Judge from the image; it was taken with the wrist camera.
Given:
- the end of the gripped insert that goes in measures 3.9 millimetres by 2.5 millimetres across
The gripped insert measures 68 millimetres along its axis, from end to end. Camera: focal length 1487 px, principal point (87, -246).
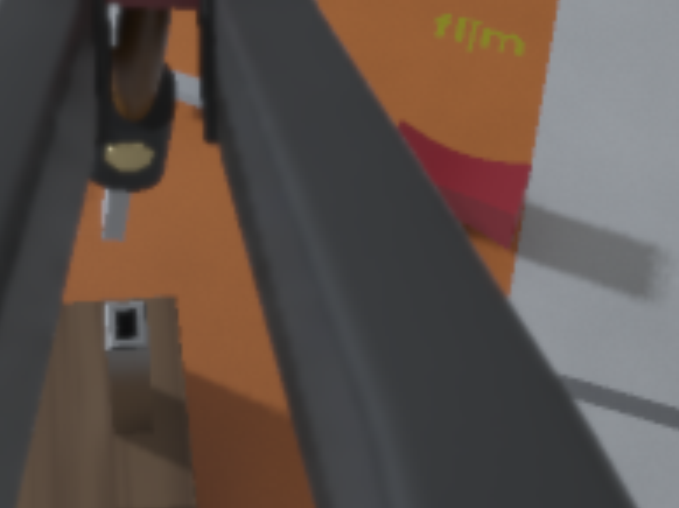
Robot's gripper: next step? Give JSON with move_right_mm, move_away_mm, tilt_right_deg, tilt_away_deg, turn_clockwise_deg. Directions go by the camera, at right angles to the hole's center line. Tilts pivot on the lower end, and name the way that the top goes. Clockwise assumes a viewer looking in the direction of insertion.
{"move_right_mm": 1.0, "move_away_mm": 2.4, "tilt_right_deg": -7, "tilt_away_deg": 3, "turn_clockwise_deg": -3}

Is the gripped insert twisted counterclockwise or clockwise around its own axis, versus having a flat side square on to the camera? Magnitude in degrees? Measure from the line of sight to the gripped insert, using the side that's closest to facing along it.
Can't tell exactly from this view: probably between 8 deg clockwise and 23 deg counterclockwise. I'd look again from closer, or from another side.
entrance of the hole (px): (126, 324)
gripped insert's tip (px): (112, 226)
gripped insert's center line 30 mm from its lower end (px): (136, 66)
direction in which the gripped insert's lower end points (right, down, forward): [-0.07, 0.77, 0.63]
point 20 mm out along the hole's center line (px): (121, 230)
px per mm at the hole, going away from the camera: 6.9
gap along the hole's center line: 24.1 mm
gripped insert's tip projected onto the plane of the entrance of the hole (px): (120, 341)
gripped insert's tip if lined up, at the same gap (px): (119, 209)
